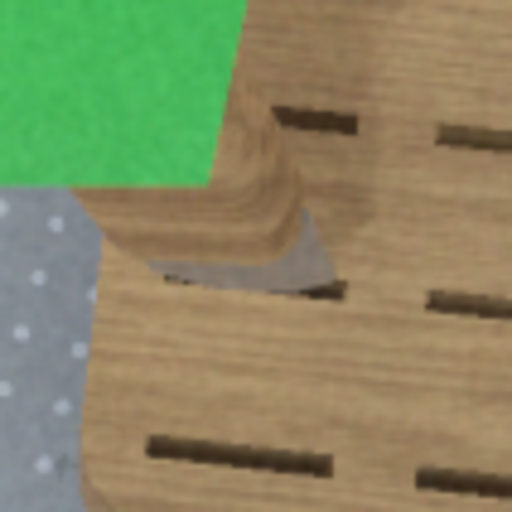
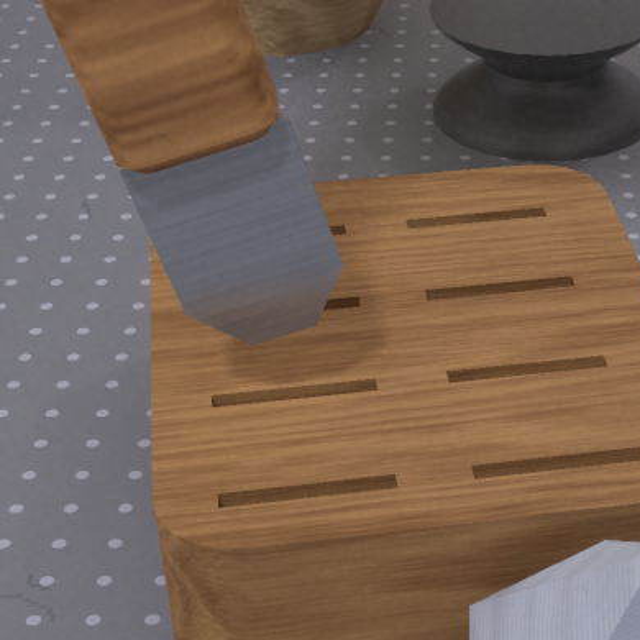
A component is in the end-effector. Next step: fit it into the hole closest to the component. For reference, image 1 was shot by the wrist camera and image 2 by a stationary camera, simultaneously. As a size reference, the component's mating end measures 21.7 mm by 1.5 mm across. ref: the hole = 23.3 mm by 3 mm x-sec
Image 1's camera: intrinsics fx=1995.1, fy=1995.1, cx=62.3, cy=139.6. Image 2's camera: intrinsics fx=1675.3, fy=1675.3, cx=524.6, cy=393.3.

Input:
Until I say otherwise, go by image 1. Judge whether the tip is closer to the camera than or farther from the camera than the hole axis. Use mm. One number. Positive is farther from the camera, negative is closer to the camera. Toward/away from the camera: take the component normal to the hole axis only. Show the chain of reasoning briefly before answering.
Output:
Image 1: tip at [254, 288], hole at [255, 280]
Image 2: tip at [283, 334], hole at [295, 392]
Let g be the gap along the axis, d the offset away from image 1's camera, and s the offset to the right in image 1
s ≈ 0.2 mm
In image 1 it looks -0.9 mm out along the axis: 0.29 g + 0.96 d = -0.9
In image 2 it looks 8.0 mm out along the axis: 0.82 g + 0.56 d - 0.11 s = 8.0
Solving: g = 13.1 mm, d = -4.9 mm
So: -4.9
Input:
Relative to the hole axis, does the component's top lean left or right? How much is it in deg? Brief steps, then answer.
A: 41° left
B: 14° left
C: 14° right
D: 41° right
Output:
Tip at [254, 288]
30 mm back along its center line: [208, 214]
If it were straight, that would be at [280, 211]
The difference has a component of 67.0 px left
At about 9.4 px/mm, that's 67.0 / 9.4 = 7.1 mm
Its top leans asin(7.1 / 30) = 14° that way, so its tip points right
So: B
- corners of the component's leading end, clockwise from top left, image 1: [218, 283], [291, 287], [290, 293], [218, 289]
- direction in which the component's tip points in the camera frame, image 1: [0.25, 0.33, 0.91]
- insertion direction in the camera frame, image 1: [0.00, 0.34, 0.94]
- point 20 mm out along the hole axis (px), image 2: [283, 271]
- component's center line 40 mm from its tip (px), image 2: [175, 76]
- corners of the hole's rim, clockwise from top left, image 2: [211, 395], [375, 378], [378, 390], [212, 407]
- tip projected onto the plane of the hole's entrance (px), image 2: [291, 413]
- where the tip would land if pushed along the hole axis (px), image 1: [245, 316]
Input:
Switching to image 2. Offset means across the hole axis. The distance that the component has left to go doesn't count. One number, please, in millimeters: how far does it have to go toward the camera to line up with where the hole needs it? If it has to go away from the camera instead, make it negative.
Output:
-4.9 mm
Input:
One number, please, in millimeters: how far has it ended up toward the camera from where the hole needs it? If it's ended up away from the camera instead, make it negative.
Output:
+4.9 mm
